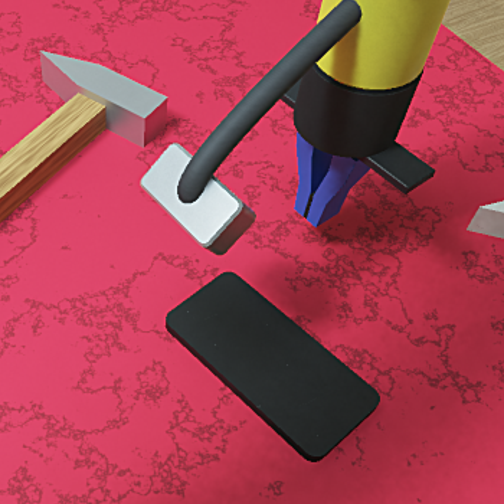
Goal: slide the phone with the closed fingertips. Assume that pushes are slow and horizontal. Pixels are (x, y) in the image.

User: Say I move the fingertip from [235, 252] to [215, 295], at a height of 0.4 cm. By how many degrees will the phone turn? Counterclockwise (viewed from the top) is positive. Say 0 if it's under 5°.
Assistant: 16
